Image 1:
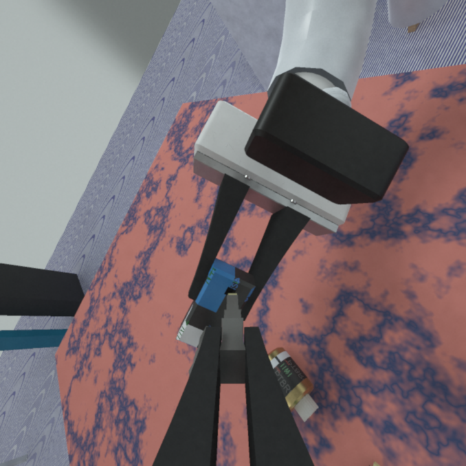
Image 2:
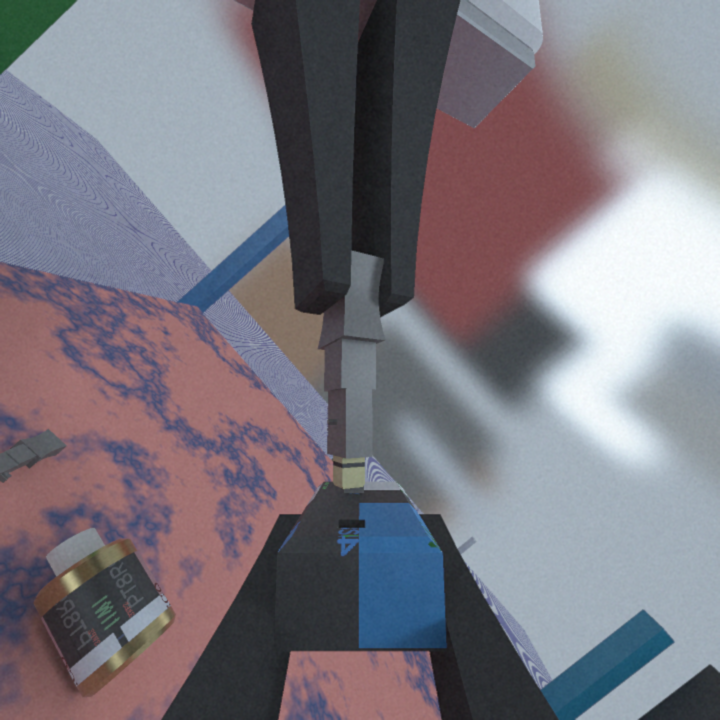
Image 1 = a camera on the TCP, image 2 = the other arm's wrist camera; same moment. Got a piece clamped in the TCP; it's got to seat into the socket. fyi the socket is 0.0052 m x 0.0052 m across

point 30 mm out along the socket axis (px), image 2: (352, 368)
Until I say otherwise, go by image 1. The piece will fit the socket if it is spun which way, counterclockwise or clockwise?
clockwise
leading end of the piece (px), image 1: (232, 296)
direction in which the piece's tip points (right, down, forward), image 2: [0.00, 0.98, -0.17]
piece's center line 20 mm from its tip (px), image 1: (232, 321)
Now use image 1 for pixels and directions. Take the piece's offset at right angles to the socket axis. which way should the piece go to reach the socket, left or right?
left
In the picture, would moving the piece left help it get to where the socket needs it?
Yes
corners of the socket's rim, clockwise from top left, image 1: (228, 286), (236, 290), (232, 297), (224, 293)
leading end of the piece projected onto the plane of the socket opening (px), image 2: (348, 526)
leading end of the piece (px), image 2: (348, 485)
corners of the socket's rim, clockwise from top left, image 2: (338, 519), (365, 519), (365, 527), (337, 527)
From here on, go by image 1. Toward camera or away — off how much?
1.3 mm toward the camera.
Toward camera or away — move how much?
1.3 mm away from the camera.
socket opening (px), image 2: (351, 523)
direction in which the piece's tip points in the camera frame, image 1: [0.00, -0.25, 0.97]
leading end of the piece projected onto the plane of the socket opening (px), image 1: (232, 290)
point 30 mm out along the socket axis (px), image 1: (229, 327)
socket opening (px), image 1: (230, 292)
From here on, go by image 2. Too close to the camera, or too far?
Too close.
